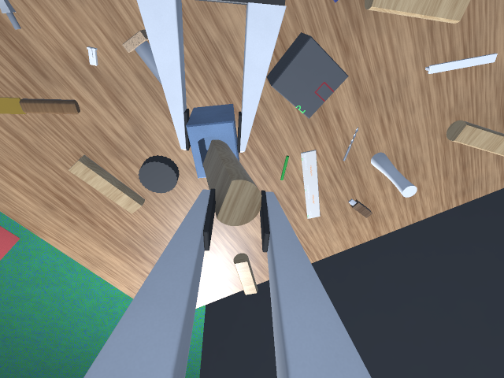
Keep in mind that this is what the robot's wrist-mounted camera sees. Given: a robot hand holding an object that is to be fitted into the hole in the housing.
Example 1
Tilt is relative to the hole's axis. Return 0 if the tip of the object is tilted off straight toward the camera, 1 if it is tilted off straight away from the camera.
1
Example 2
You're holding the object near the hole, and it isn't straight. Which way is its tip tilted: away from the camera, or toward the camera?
away
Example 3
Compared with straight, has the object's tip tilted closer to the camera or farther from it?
Farther from the camera.
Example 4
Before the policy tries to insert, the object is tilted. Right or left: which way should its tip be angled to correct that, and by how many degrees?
Right, 8 degrees
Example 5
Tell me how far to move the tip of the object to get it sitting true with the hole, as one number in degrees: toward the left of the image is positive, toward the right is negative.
-8°
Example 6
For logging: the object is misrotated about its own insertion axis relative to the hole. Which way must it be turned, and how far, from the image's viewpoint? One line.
counterclockwise 29 degrees
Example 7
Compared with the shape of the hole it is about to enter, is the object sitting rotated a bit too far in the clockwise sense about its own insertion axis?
Yes
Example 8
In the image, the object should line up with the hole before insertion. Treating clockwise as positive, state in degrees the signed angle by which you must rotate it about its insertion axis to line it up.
-29°
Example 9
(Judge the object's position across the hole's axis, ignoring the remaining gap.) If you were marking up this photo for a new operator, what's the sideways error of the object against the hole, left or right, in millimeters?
Right, 3.9 mm
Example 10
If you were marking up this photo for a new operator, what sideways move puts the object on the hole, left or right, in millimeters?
Left, 3.9 mm
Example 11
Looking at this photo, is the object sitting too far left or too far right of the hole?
It's sitting too far right.
